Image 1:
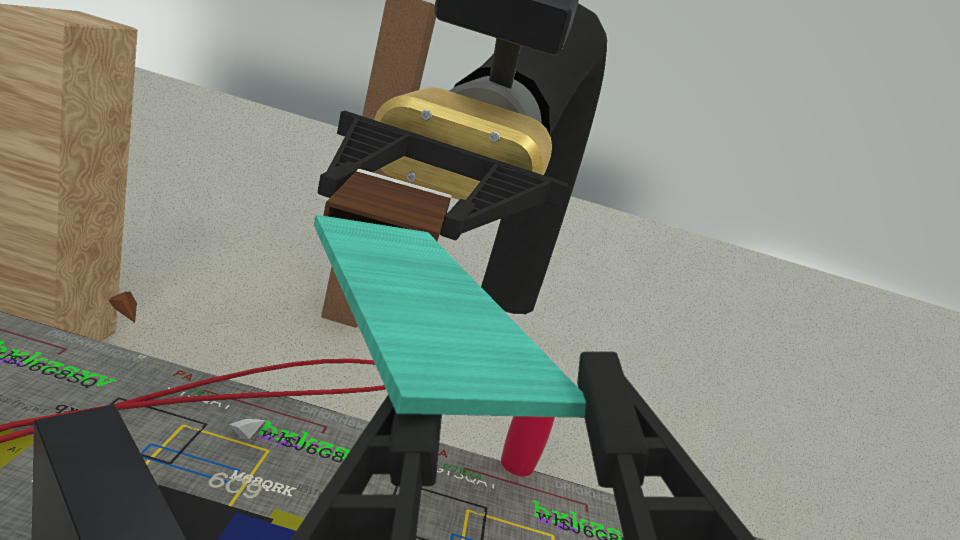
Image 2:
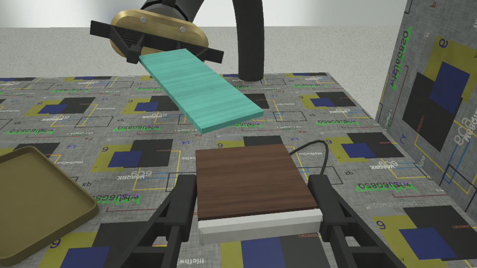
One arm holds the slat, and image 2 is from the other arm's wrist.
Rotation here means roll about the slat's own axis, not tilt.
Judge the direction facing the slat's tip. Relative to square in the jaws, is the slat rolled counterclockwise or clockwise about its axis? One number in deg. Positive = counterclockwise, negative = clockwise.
+16
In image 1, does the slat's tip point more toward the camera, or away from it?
away
